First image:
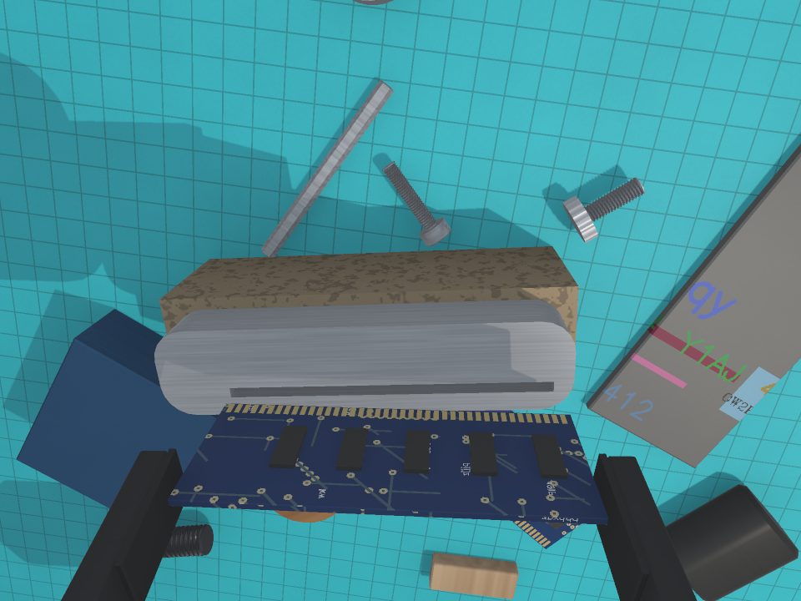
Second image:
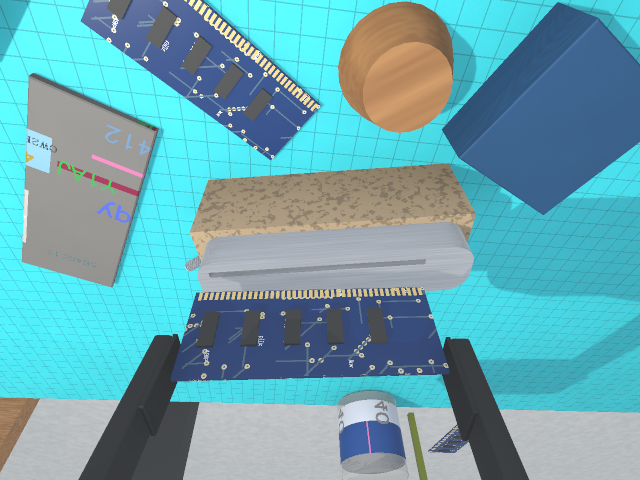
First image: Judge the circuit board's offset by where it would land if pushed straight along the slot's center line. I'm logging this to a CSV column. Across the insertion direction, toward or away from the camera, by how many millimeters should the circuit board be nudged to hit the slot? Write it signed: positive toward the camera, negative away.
-1

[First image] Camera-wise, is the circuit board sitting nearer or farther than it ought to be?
nearer

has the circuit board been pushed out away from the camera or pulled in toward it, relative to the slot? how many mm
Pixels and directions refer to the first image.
pulled in toward the camera, 1 mm

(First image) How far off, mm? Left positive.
-2 mm

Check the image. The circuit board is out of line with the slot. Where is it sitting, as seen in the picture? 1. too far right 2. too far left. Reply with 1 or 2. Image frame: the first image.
1

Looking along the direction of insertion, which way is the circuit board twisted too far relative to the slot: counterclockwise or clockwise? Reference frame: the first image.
clockwise
